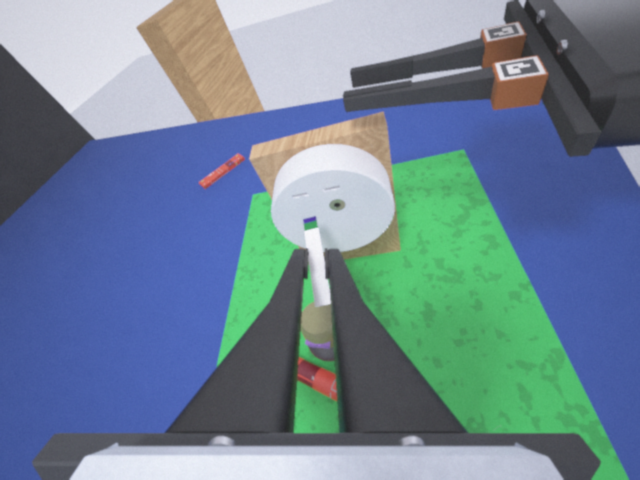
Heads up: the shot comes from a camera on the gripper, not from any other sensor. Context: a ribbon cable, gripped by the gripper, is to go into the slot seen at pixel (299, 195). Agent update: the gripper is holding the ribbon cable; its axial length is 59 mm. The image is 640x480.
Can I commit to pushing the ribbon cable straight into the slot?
Not yet. Tilt the ribbon cable's back end 7.3 degrees left and 4.3 degrees away from the camera, pivoting on its tip. Turn it 2.9 degrees counterclockwise, as seen from its back end. Move the ribbon cable 6 mm left and 8 mm towards the camera. Then guide it straight in.

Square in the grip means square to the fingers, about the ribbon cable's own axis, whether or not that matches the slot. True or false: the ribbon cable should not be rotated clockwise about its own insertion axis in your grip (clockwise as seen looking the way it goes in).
False

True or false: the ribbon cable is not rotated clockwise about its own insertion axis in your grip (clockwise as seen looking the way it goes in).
True
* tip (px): (309,217)
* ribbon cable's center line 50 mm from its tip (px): (320,289)
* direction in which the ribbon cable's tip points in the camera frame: [-0.13, -0.73, 0.67]
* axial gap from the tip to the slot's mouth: 10 mm
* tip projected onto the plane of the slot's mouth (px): (309,205)
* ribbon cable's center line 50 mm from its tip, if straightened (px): (307,293)
